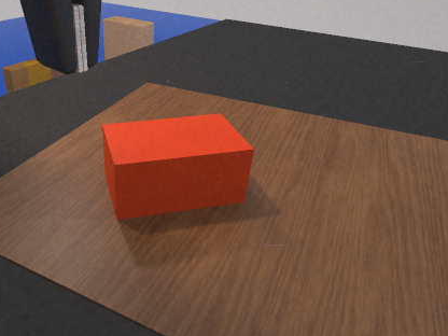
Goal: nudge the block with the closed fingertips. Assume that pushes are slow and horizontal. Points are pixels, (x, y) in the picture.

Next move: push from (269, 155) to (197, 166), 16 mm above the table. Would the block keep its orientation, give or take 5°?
Yes

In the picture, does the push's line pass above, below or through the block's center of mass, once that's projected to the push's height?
Through it

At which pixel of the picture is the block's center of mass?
(172, 162)
